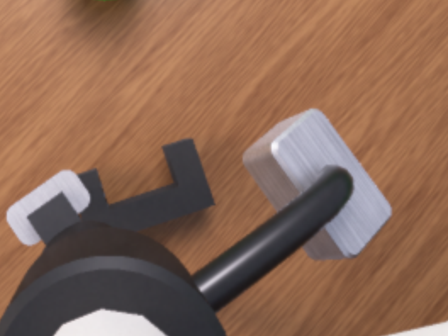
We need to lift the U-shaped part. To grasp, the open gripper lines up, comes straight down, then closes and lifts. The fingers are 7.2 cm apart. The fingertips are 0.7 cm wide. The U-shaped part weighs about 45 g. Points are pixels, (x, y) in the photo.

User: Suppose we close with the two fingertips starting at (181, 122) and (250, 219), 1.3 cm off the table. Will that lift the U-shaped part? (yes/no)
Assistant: no
